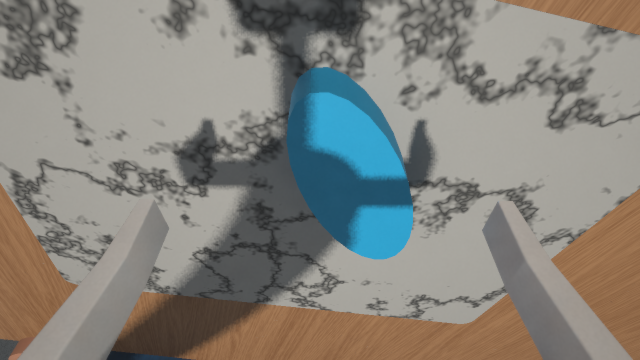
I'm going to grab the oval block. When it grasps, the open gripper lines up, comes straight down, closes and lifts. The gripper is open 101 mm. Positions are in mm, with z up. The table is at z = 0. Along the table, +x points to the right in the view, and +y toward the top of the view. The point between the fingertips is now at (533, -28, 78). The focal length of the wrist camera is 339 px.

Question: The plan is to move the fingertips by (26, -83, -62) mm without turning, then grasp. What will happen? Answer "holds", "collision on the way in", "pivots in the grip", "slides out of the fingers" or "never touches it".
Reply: holds

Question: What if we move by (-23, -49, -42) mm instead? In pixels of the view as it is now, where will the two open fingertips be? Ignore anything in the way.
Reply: (178, 212) and (380, 213)

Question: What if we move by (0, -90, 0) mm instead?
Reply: (221, 329) and (425, 332)

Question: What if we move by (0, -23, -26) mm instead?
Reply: (202, 201) and (447, 203)

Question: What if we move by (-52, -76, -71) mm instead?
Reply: (158, 202) and (322, 203)
